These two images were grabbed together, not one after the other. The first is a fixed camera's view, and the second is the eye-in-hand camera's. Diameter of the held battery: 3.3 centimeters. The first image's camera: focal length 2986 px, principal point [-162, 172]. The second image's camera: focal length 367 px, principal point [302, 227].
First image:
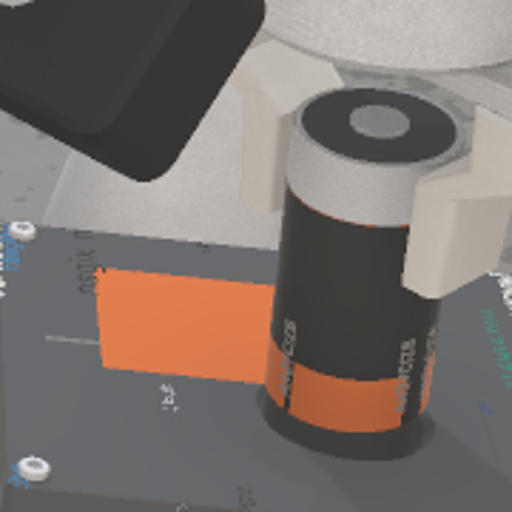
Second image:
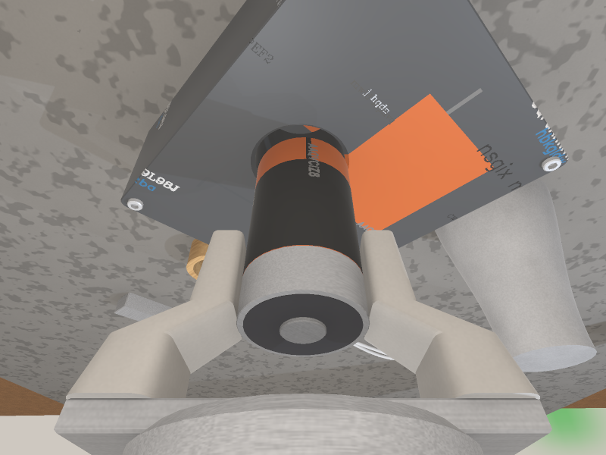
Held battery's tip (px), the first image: [346, 387]
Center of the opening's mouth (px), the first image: [344, 414]
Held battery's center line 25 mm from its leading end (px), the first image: [359, 283]
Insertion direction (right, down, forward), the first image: [-0.10, 0.90, 0.43]
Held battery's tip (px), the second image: [303, 176]
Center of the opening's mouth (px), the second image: [300, 165]
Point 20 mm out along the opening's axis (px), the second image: [299, 205]
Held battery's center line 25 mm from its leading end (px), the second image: [303, 225]
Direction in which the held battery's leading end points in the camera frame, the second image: [0.00, -0.72, 0.70]
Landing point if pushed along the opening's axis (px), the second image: [302, 165]
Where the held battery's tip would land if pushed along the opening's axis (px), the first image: [341, 411]

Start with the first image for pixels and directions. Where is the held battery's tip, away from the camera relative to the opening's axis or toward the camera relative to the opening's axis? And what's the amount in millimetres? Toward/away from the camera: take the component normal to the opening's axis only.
0.8 mm away

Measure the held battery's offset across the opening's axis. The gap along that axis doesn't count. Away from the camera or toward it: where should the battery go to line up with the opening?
Toward it

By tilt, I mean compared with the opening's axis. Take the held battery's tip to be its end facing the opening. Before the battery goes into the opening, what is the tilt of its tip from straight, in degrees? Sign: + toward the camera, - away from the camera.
-5.2°

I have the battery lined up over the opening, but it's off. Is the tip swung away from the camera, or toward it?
Away from the camera.

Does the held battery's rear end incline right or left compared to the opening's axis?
Left

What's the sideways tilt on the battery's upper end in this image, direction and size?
Left, 3.3°

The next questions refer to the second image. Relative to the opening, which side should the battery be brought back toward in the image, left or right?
Left

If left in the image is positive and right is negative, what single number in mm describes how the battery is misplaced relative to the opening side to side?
-1.1 mm
